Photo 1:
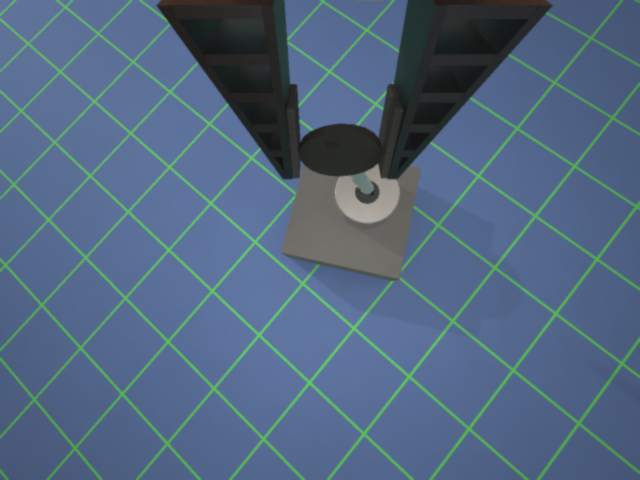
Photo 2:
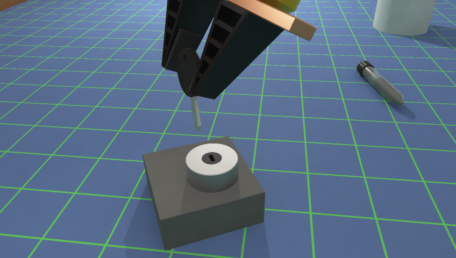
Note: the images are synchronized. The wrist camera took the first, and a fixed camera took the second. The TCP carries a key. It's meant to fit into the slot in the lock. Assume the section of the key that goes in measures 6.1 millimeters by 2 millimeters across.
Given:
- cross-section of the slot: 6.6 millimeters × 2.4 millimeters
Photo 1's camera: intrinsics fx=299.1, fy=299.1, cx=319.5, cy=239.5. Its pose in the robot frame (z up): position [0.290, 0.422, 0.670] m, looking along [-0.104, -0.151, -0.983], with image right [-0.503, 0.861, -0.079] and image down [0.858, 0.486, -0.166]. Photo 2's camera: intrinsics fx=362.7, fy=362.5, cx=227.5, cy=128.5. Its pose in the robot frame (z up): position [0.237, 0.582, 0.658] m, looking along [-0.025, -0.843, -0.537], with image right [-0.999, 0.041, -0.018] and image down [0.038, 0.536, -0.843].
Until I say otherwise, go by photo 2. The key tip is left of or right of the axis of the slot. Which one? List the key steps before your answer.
Leading end at (197, 130), slot at (211, 158)
Gap along the axis ≈ 21.3 mm
Pushed straight in, it lands at (200, 160)
Its miss has a component of 11.7 px left
Scale that way ≈ 1.69 px/mm
Offset = 11.7 / 1.69 = 6.9 mm
Answer: Left

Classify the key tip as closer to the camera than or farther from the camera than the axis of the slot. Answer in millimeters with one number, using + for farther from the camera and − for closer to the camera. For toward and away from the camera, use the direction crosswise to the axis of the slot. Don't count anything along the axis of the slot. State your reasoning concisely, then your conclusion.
Photo 2: leading end at (197, 130), slot at (211, 158)
Photo 1: leading end at (368, 191), slot at (367, 191)
Let g be the gap along the axis, d the offset away from photo 2's camera, and s the offset to the right in photo 2
s ≈ -6.9 mm
In photo 2 it looks 15.7 mm out along the axis: 0.8 g + 0.6 d + 0.01 s = 15.7
In photo 1 it looks 0.3 mm across the axis (right is positive): -0.97 d + 0.23 s = 0.3
Solving: g = 21.2 mm, d = -1.9 mm
Answer: -1.9

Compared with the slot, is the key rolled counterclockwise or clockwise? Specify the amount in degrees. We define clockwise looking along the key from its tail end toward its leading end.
Counterclockwise, 13 deg

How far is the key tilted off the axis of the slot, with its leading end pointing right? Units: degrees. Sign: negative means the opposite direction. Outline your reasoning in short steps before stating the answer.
Leading end at (197, 130)
30 mm back along its center line: (190, 77)
If it were straight, that would be at (194, 81)
The difference has a component of 4.3 px left
At about 1.9 px/mm, that's 4.3 / 1.9 = 2.3 mm
Its tail end leans asin(2.3 / 30) = 4° that way, so its leading end points right
Answer: 4

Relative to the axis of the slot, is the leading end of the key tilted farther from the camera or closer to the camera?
Closer

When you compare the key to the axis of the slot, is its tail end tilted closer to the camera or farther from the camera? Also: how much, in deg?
Farther, 21 deg
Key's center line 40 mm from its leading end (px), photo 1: (331, 140)
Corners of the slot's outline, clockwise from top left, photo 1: (361, 188), (374, 190), (373, 195), (360, 193)
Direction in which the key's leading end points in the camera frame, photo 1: [0.42, 0.25, 0.87]
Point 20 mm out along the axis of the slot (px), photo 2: (210, 129)
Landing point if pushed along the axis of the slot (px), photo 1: (364, 205)
